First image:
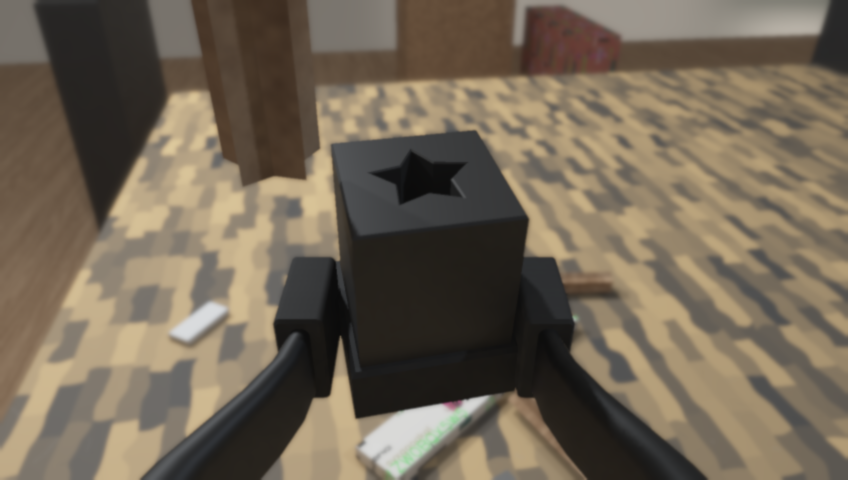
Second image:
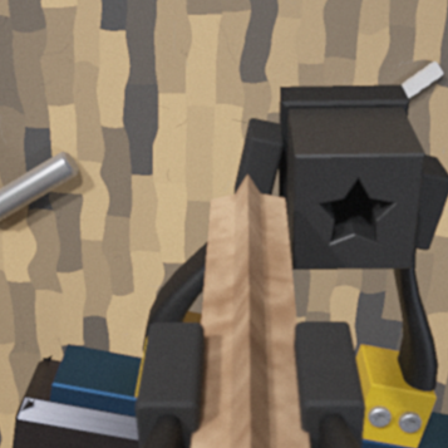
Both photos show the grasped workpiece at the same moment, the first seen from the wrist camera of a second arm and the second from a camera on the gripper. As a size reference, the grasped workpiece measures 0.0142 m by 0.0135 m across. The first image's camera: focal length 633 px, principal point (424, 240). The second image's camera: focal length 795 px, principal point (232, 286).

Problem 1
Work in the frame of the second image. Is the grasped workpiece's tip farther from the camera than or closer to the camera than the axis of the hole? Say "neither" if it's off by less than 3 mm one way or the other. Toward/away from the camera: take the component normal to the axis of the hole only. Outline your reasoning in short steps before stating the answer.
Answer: The second image: tip at (248, 209), hole at (355, 215)
The first image: tip at (273, 161), hole at (422, 176)
Let g be the gap along the axis, d the offset away from the second image's camera, and s the offset to the right in the second image
s ≈ -20.8 mm
In the second image it looks -6.5 mm out along the axis: 0.47 g + 0.87 d + 0.12 s = -6.5
In the first image it looks 1.6 mm out along the axis: 0.84 g - 0.5 d + 0.2 s = 1.6
Solving: g = 3.1 mm, d = -6.3 mm
=> Closer
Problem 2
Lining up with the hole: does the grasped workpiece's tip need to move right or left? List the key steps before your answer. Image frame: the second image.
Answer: Tip at (248, 209), hole at (355, 215)
Gap along the axis ≈ 3.2 mm
Pushed straight in, it lands at (247, 202)
Its miss has a component of 105.2 px left
Scale that way ≈ 5.06 px/mm
Offset = 105.2 / 5.06 = 20.8 mm
=> Right
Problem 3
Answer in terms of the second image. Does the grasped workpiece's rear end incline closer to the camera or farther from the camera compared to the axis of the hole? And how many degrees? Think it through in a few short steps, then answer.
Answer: Tip at (248, 209)
50 mm back along its center line: (249, 369)
If it were straight, that would be at (249, 369)
The difference has a component of 0.0 px closer to the camera
At about 5.64 px/mm, that's 0.0 / 5.64 = 0.0 mm
Its rear end leans asin(0.0 / 50) = 0° that way
=> 0 deg
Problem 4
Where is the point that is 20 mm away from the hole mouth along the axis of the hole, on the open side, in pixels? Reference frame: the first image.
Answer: (425, 47)
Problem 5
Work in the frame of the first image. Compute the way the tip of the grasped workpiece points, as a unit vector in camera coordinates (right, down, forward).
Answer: [-0.02, 0.78, 0.62]
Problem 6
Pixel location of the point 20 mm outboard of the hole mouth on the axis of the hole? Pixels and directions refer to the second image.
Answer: (369, 266)
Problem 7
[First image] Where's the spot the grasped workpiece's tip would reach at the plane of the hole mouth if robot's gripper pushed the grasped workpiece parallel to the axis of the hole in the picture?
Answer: (275, 180)
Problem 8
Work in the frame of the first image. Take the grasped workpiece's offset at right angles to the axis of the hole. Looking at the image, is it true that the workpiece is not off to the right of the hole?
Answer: Yes
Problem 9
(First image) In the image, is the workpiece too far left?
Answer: Yes
